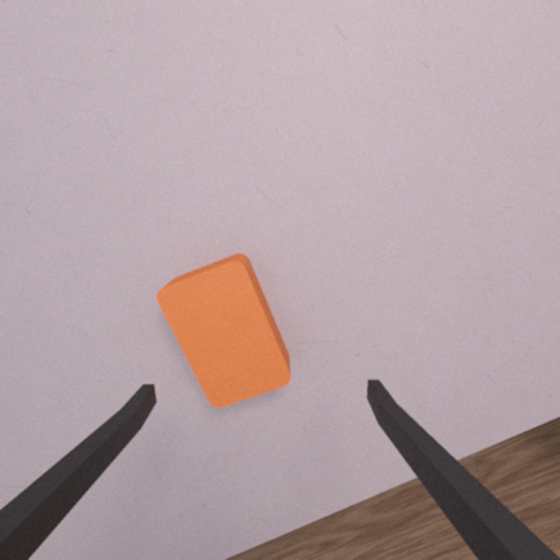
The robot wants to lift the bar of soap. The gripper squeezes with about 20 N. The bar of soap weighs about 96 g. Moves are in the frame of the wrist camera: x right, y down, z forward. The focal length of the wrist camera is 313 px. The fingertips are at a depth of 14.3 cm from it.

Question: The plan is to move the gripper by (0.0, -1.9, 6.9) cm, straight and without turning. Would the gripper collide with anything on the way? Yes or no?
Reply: Yes

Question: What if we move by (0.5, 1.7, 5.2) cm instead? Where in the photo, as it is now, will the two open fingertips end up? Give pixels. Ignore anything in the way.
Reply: (196, 389) and (351, 386)

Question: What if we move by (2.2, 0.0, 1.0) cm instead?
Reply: (208, 385) and (406, 381)

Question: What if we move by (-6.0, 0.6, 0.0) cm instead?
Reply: (23, 406) and (235, 402)

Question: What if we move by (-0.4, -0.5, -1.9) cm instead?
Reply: (126, 398) and (371, 393)
